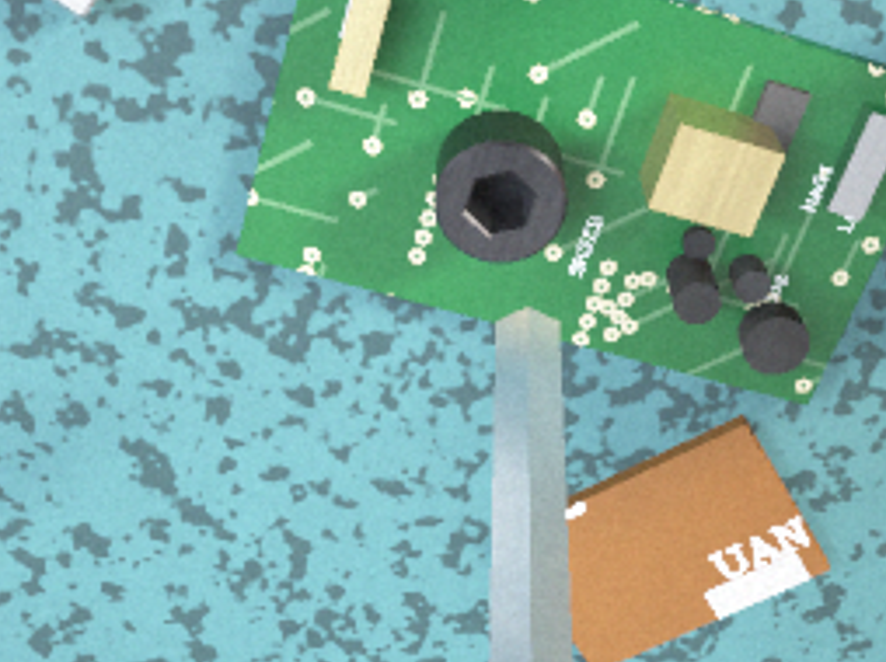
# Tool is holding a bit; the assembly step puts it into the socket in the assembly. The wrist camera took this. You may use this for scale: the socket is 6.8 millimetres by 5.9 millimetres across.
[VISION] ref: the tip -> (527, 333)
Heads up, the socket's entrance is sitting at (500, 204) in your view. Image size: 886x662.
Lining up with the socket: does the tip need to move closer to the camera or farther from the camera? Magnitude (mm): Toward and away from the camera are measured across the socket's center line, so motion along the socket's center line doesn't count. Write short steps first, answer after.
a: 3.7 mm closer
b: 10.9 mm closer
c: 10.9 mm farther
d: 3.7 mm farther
Tip at (527, 333), socket at (500, 204)
Gap along the axis ≈ 18.6 mm
Pushed straight in, it lands at (521, 239)
Its miss has a component of 35.2 px farther from the camera
Scale that way ≈ 9.51 px/mm
Offset = 35.2 / 9.51 = 3.7 mm
Answer: a
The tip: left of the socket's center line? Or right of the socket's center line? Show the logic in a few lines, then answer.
Tip at (527, 333), socket at (500, 204)
Gap along the axis ≈ 18.6 mm
Pushed straight in, it lands at (521, 239)
Its miss has a component of 19.5 px right
Scale that way ≈ 10.46 px/mm
Offset = 19.5 / 10.46 = 1.9 mm
Answer: Right
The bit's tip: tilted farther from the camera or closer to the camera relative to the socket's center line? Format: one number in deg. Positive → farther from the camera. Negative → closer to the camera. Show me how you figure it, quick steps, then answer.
If it were straight, the bit would be seen about 29° from end-on
It's seen about 37° from end-on
Its rear end leans 37 - 29 = 8° farther from the camera, so its tip points closer to the camera
Answer: -8
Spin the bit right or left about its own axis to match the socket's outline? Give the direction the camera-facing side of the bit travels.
Right
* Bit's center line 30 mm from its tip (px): (530, 598)
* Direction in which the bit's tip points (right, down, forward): [-0.01, -0.61, 0.79]
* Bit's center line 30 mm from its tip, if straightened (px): (540, 553)
